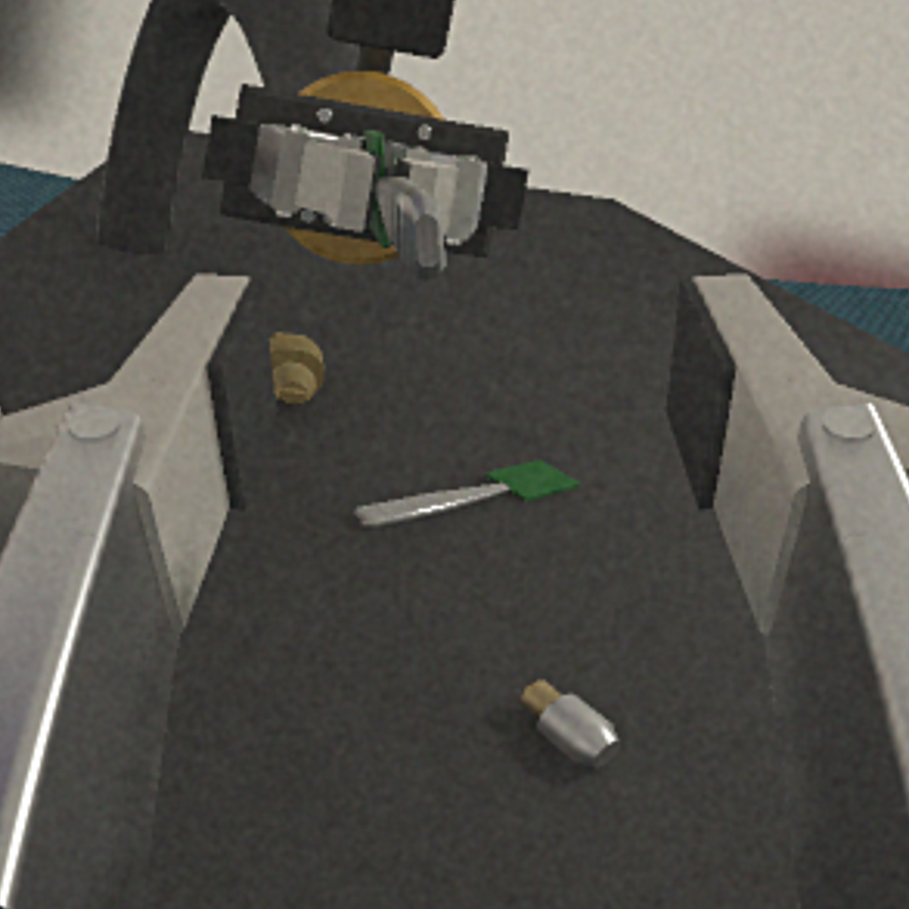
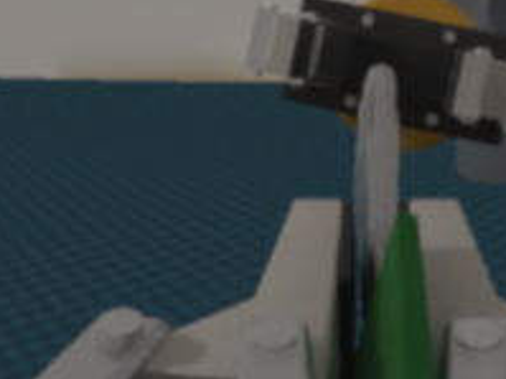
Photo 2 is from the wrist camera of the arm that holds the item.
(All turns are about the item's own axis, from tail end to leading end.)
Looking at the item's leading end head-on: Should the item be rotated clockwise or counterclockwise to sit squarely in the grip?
clockwise
